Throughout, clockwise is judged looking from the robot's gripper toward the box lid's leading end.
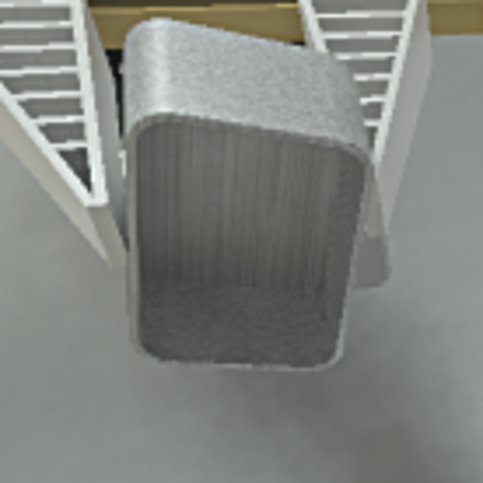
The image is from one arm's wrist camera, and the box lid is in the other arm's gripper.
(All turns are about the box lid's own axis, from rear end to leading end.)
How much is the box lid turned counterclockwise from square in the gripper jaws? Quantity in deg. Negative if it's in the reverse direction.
14

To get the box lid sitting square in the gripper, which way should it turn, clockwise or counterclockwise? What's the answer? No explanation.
clockwise
